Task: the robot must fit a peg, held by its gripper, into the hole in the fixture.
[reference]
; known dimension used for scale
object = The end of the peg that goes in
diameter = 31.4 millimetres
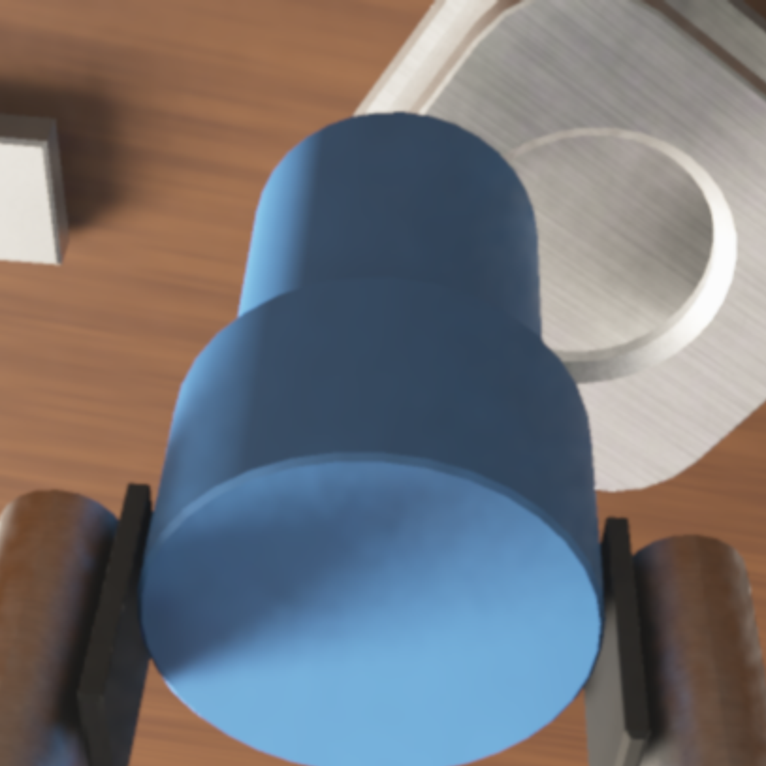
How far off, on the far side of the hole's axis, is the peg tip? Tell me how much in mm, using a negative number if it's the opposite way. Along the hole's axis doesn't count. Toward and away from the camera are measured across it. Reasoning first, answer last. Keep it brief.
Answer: Tip at (396, 244), hole at (586, 265)
Gap along the axis ≈ 12.3 mm
Pushed straight in, it lands at (400, 185)
Its miss has a component of 85.5 px nearer to the camera
Scale that way ≈ 7.44 px/mm
Offset = 85.5 / 7.44 = 11.5 mm
So: -11.5

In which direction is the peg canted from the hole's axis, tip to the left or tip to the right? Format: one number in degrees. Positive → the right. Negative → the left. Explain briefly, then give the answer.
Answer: Tip at (396, 244)
50 mm back along its center line: (375, 560)
If it were straight, that would be at (375, 560)
The difference has a component of 0.0 px to the left
At about 11.15 px/mm, that's 0.0 / 11.15 = 0.0 mm
Its tail end leans asin(0.0 / 50) = 0° that way
So: 0

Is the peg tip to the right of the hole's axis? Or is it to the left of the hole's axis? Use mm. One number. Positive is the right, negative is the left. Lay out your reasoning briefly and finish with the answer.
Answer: Tip at (396, 244), hole at (586, 265)
Gap along the axis ≈ 12.3 mm
Pushed straight in, it lands at (400, 185)
Its miss has a component of 184.8 px to the left
Scale that way ≈ 8.38 px/mm
Offset = 184.8 / 8.38 = 22.1 mm
So: -22.1

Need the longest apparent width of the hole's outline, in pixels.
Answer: 263 px

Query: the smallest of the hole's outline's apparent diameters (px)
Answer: 224 px

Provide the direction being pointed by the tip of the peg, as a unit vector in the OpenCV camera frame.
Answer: [0.03, -0.76, 0.65]

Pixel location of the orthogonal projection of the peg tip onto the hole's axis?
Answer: (591, 325)
